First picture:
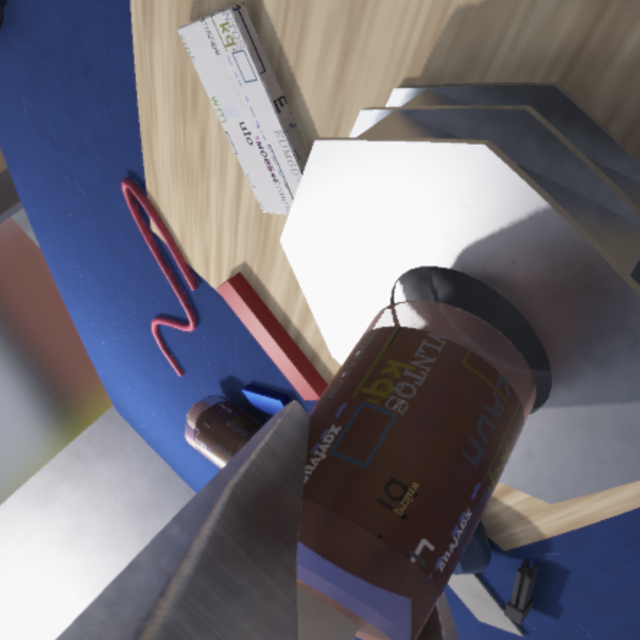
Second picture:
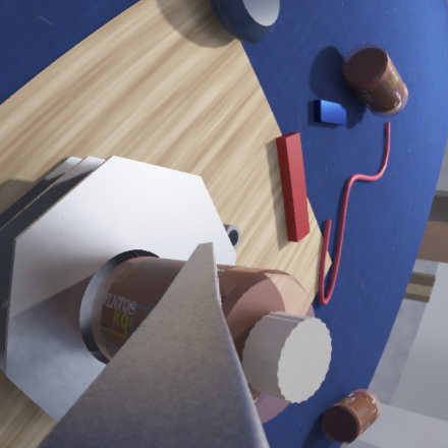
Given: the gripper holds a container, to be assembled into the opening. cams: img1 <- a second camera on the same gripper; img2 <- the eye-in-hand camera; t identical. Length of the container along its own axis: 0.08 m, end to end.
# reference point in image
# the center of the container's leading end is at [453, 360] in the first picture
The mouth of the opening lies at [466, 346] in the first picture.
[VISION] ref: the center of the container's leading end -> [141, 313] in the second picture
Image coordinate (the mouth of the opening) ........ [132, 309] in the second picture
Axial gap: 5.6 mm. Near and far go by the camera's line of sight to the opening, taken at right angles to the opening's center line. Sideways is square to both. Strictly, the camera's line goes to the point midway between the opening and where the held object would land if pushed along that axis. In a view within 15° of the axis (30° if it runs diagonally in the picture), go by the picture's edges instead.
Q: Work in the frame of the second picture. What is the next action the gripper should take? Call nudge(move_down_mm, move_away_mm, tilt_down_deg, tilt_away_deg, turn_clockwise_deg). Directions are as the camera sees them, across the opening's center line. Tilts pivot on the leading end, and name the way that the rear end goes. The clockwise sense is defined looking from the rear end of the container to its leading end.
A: nudge(0.1, -0.1, 2, 10, 0)
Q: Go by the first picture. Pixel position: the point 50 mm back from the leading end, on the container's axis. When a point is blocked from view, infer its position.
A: [354, 533]
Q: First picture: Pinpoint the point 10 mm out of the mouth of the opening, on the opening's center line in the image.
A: [444, 372]
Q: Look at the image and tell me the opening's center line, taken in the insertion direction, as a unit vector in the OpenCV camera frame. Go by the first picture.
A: [0.66, -0.61, 0.43]
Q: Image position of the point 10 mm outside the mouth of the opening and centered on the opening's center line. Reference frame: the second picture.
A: [148, 316]
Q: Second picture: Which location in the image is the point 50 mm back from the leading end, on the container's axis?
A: [228, 339]
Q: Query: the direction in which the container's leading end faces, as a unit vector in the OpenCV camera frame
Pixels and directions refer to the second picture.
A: [-0.60, 0.04, 0.80]
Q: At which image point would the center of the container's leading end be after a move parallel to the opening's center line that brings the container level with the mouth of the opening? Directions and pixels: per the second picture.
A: [132, 309]
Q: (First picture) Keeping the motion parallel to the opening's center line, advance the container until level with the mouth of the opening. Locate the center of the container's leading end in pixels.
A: [466, 346]
